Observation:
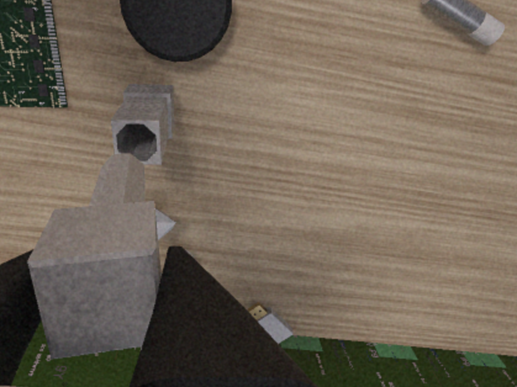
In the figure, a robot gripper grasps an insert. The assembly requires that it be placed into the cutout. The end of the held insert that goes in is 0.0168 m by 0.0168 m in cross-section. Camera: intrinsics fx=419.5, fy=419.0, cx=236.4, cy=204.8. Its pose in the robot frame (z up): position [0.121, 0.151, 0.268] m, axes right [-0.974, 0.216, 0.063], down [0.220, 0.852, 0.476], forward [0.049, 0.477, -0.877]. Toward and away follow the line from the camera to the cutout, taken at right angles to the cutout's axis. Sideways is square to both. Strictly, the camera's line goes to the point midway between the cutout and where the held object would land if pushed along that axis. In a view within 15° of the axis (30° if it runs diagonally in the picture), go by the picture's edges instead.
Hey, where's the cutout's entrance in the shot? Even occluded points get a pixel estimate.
(136, 143)

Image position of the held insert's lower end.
(124, 172)

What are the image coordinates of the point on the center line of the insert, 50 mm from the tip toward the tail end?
(115, 223)

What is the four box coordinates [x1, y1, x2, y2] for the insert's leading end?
[105, 155, 142, 189]

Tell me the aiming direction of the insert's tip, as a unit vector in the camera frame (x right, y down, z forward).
[-0.19, -0.38, 0.90]

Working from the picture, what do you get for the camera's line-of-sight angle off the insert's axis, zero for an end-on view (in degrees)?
19°

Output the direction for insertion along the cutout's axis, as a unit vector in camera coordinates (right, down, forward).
[-0.06, -0.48, 0.88]

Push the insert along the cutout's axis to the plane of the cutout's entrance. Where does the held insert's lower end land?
(136, 142)

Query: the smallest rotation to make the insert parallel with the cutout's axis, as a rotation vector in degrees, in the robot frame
[-4, 8, 0]

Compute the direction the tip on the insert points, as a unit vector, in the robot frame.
[0.15, 0.06, -0.99]

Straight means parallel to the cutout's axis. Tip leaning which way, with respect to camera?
Away from the camera.

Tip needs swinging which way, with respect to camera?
Toward the camera.

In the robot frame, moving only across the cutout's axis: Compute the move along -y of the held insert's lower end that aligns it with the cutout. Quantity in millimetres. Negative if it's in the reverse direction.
-0.2

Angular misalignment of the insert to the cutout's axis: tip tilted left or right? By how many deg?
left, 4°

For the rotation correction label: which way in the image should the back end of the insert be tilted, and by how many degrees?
Left, 4°

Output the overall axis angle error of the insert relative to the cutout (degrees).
9°

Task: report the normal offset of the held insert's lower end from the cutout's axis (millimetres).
0.2 mm
